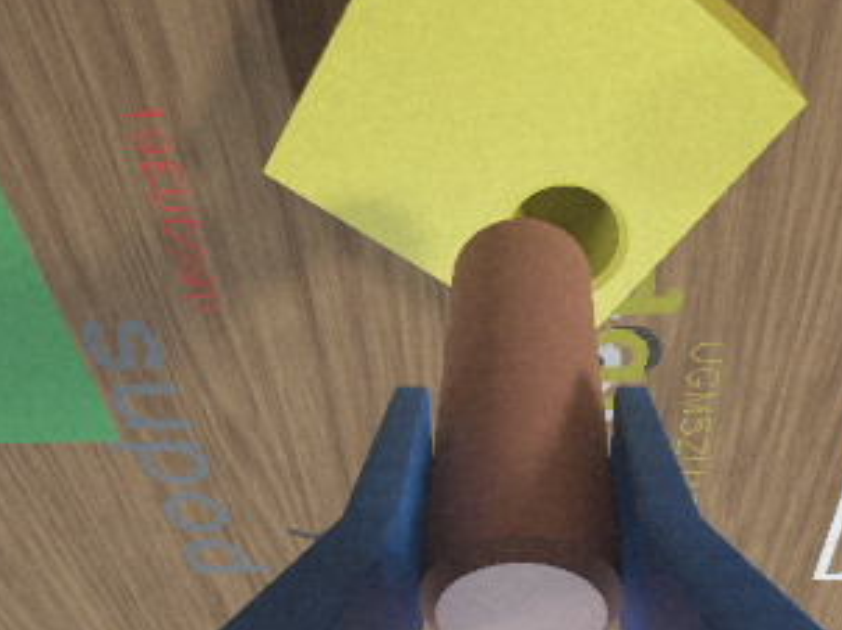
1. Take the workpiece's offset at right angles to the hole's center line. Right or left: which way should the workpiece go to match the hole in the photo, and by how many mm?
Right, 7.8 mm

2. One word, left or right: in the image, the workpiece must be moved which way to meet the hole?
right

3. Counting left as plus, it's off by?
7.8 mm

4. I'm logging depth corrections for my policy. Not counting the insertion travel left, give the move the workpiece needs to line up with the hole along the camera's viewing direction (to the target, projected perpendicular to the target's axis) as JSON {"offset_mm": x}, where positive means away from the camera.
{"offset_mm": 12.8}

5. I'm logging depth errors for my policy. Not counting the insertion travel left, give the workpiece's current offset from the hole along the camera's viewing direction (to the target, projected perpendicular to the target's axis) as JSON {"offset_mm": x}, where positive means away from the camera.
{"offset_mm": -12.8}
